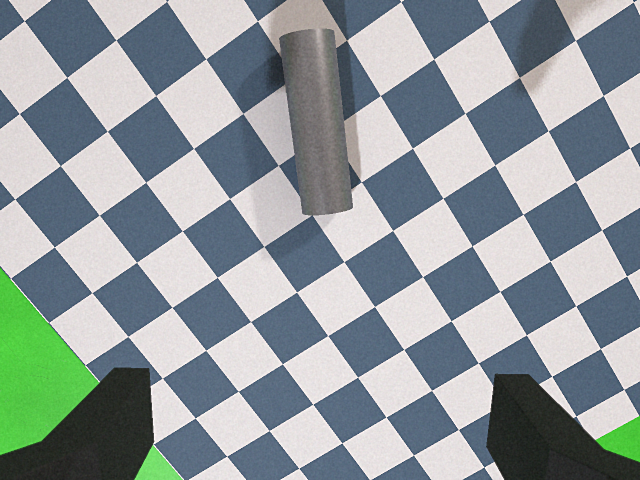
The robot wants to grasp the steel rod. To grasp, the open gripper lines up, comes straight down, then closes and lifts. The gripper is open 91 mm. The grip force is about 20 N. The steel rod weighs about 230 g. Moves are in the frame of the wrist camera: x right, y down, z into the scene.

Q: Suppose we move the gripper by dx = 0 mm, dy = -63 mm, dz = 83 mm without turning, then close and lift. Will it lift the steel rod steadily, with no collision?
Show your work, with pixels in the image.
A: Open fingertips: [219, 199] and [422, 203]
Their height above the table: 9 mm
Way in: clear.
The fingers overlap it by 14 mm from their tips.
Width at the pads: 23 mm
Once gripped, the pads press on it head-on.
Weight: about 230 g
Center of mass: [317, 126], 31 mm horizontally from the middle of where it's gripped
The pads can hold that.
Answer: Yes.
